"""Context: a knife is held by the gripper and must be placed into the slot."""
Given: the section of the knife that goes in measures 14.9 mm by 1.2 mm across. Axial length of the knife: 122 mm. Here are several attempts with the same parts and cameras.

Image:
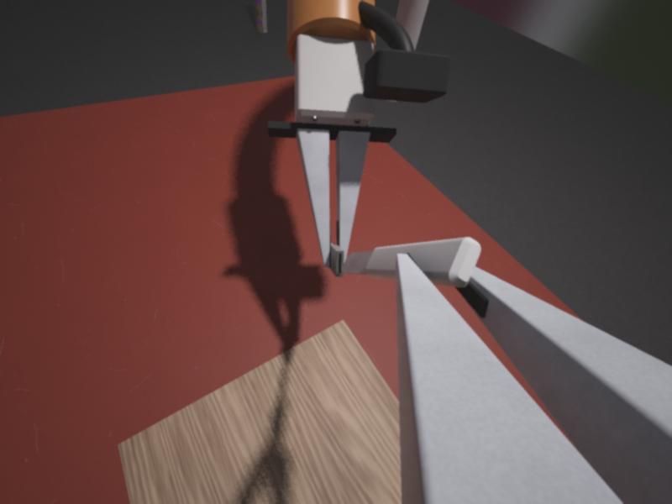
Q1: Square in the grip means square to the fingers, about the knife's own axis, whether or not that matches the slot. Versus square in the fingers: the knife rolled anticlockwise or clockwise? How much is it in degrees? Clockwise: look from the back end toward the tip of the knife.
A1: 26° clockwise
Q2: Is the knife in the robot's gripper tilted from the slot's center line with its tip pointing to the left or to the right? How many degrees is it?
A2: 8° left
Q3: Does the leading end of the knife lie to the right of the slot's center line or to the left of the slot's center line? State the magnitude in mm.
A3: 1.7 mm right
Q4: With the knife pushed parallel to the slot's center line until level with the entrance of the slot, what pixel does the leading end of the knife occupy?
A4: (342, 260)
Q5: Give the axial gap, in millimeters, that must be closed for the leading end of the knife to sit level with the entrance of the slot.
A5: Can't tell exactly from this far: about 0 to 12 mm. A closer look would settle it.

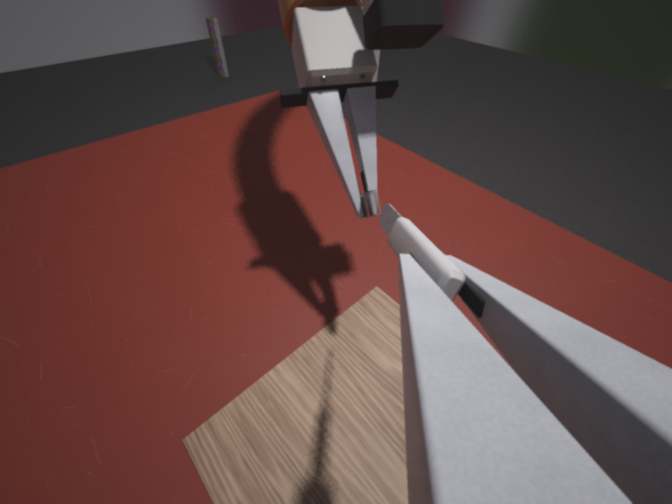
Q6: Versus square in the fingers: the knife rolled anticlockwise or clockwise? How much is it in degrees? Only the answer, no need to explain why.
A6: 18° clockwise
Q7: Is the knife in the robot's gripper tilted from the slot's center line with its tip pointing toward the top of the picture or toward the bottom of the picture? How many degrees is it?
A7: 14° up
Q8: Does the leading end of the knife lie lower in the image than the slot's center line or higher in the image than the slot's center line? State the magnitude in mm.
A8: 6.8 mm lower
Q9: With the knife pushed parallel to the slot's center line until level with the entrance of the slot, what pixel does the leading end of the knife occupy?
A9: (374, 212)
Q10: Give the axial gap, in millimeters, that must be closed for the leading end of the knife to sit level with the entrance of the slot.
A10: 16.7 mm
